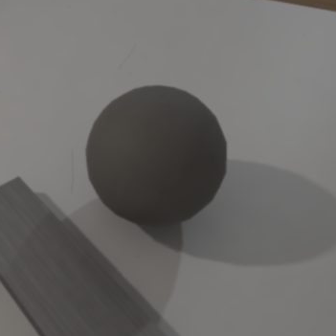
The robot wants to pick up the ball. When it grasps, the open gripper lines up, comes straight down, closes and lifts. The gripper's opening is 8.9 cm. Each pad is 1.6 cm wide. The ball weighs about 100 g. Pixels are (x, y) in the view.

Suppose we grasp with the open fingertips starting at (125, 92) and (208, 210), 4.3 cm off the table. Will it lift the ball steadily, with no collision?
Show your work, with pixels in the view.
Way in: clear.
The fingers overlap it by 2.6 cm from their tips.
Width at the pads: 6.5 cm
Once gripped, the pads press on it about 10° from head-on.
Weight: about 100 g
Center of mass: (155, 156), 0.2 cm horizontally from the middle of where it's gripped
The pads can hold that.
Answer: Yes.
